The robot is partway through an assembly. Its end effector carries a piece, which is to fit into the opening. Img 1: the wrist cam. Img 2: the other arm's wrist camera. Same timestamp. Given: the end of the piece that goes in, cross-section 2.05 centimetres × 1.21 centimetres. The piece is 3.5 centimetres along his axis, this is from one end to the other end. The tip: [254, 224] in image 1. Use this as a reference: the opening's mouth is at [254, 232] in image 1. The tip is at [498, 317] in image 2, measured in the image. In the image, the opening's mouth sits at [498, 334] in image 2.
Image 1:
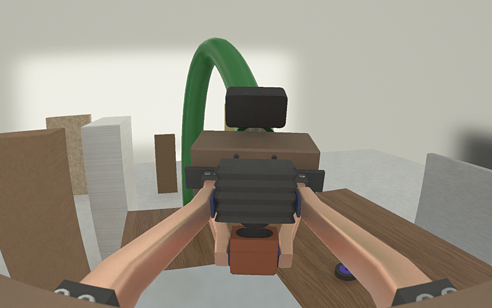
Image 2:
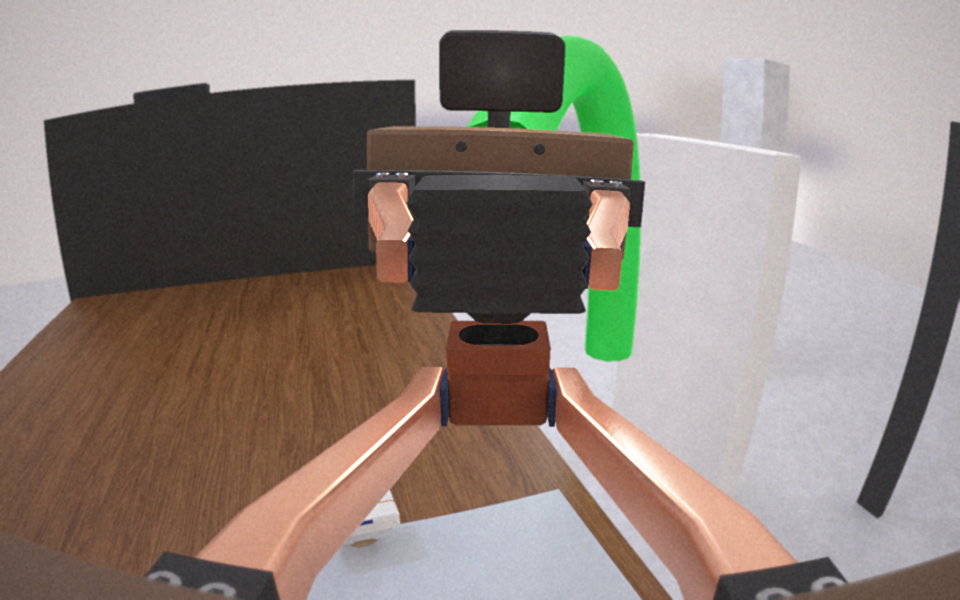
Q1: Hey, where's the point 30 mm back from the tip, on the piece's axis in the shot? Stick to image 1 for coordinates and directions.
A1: [256, 171]
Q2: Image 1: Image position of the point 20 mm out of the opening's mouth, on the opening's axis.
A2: [255, 199]
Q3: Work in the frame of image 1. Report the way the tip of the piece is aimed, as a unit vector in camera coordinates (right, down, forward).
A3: [-0.02, 0.98, 0.18]
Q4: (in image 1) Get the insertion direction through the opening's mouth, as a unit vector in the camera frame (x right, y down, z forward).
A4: [-0.02, 0.98, 0.18]
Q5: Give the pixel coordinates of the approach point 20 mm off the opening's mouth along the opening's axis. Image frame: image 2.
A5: [498, 260]
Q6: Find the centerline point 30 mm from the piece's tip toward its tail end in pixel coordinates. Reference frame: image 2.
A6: [499, 201]
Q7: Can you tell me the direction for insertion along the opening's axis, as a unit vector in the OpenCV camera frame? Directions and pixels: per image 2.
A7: [0.01, 0.93, 0.38]
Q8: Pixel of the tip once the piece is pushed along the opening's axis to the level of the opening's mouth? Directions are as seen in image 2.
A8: [498, 334]
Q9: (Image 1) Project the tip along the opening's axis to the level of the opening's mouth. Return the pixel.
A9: [254, 232]
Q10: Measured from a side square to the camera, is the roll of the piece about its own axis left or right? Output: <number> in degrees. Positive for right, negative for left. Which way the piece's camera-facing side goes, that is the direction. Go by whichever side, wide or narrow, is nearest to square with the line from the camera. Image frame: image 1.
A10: 1
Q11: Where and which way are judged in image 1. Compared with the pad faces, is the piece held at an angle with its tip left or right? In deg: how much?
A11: left, 2°
